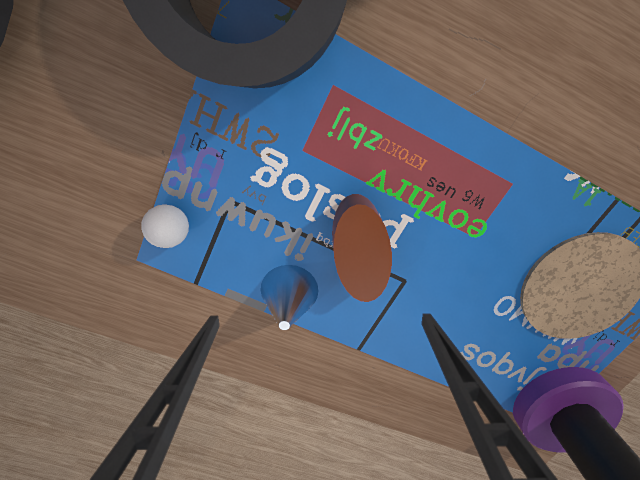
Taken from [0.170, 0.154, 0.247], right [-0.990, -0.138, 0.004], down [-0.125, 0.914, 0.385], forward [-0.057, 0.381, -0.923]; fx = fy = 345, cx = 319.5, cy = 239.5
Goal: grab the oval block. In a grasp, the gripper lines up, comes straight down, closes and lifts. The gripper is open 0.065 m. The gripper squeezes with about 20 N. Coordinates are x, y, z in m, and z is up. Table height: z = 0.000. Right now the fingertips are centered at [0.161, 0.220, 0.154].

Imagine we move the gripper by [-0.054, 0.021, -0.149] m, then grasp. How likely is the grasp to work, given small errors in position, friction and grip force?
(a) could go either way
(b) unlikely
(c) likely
b
